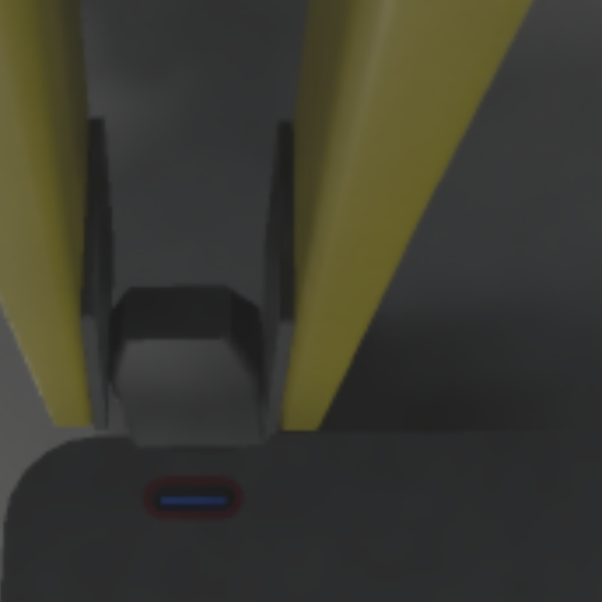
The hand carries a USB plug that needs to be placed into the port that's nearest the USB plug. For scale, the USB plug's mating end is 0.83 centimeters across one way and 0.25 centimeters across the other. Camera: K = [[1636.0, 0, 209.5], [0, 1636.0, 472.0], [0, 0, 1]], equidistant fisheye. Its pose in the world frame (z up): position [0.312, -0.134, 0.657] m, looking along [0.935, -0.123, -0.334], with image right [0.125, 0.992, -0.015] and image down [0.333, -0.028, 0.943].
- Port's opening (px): (192, 498)
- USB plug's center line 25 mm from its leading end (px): (182, 335)
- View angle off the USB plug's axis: 21°
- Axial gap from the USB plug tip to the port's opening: 8 mm
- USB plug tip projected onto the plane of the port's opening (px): (212, 465)
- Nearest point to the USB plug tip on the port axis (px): (185, 471)
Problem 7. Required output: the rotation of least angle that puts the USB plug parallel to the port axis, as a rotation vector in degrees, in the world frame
[0, 0, 0]
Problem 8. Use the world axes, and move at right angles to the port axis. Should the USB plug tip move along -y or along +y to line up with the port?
-y
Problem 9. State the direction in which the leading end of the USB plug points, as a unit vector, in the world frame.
[1.00, -0.05, 0.00]
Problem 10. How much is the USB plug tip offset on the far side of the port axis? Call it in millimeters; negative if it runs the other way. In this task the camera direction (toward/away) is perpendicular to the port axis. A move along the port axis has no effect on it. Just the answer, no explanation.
3
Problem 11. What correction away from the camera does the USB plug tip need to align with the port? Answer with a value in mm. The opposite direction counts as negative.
-3
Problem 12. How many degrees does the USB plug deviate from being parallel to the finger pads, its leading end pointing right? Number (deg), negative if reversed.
6
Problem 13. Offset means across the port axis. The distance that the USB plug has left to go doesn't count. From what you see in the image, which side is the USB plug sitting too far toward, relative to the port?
The right
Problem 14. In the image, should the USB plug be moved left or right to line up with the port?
Left
